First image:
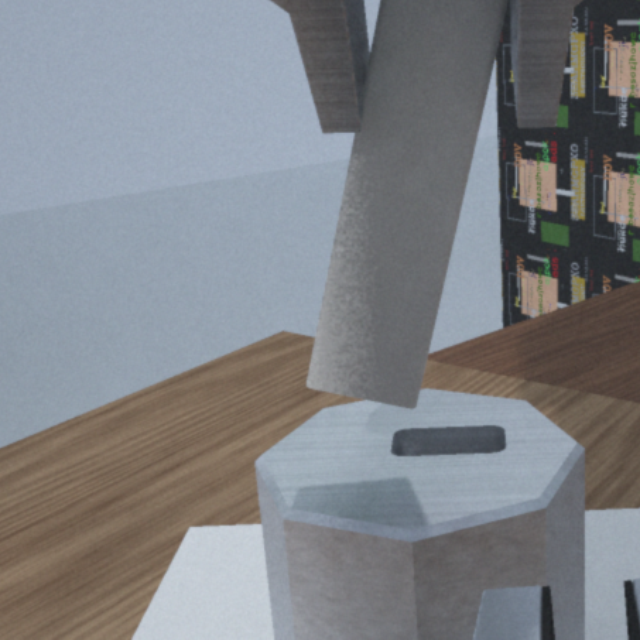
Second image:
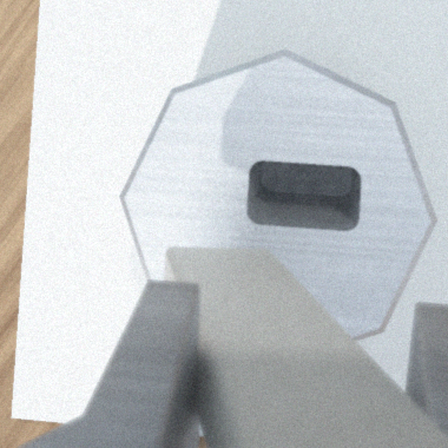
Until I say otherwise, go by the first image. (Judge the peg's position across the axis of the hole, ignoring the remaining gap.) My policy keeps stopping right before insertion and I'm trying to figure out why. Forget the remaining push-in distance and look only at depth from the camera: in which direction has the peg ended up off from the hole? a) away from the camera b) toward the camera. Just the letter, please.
b
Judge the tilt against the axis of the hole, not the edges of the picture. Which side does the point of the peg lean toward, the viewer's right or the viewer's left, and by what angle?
The viewer's left, 15°
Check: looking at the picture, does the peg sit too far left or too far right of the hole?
Too far left
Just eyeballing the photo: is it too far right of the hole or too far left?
It's too far left.
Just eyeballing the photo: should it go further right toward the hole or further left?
It should go further right.
